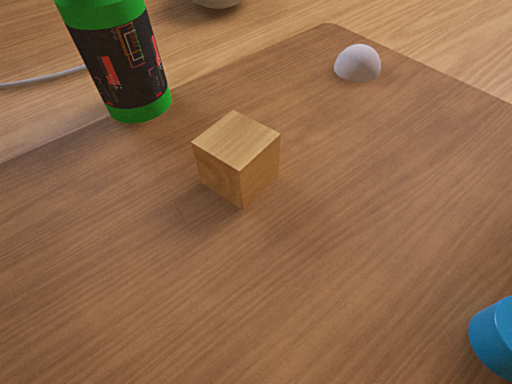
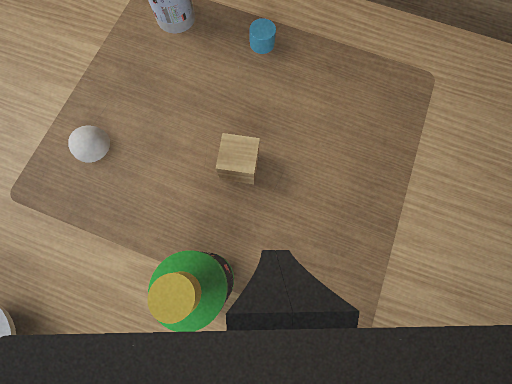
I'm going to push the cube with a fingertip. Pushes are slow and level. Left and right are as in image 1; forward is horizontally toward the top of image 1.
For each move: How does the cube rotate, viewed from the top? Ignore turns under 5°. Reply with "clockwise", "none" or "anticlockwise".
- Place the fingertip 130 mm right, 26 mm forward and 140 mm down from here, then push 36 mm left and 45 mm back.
anticlockwise
